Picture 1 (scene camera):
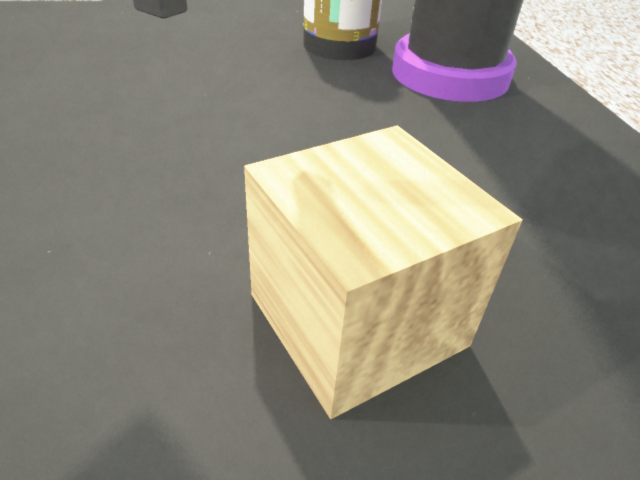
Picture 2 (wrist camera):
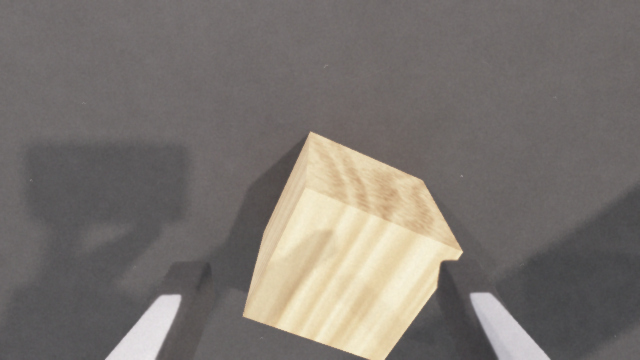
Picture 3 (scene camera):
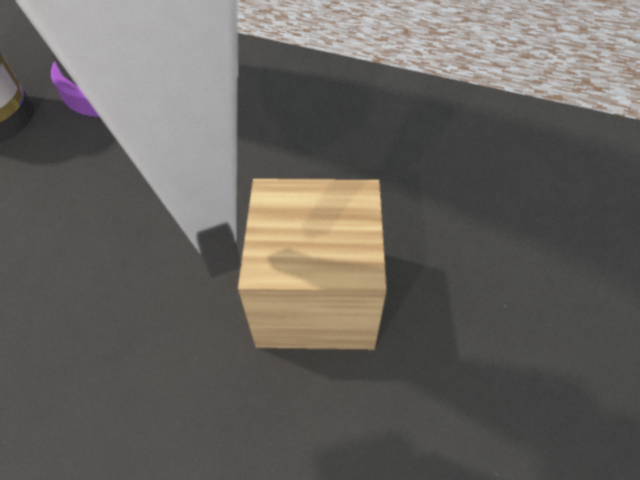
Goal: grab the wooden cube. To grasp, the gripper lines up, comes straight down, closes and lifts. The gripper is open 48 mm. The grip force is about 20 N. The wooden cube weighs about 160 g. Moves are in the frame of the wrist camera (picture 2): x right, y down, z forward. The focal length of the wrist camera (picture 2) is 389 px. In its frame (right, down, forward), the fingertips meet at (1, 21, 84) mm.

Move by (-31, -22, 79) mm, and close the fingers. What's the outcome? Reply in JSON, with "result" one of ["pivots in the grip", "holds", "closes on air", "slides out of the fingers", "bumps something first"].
{"result": "bumps something first"}

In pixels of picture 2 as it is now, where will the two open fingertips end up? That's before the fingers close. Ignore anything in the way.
(190, 179) and (305, 178)

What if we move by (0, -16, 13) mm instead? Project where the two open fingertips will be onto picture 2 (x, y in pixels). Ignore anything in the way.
(226, 203) and (419, 201)
